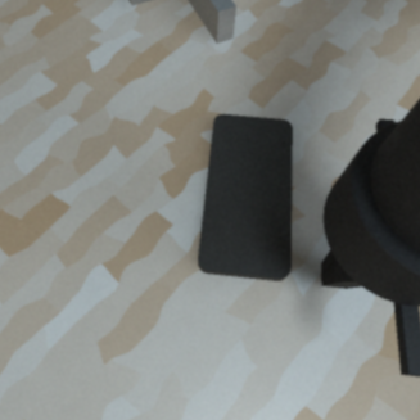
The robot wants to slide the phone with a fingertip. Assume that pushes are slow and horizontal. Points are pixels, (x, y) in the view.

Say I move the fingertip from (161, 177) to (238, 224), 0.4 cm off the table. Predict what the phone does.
It slides, and turns counterclockwise by about 25° (seen from above).
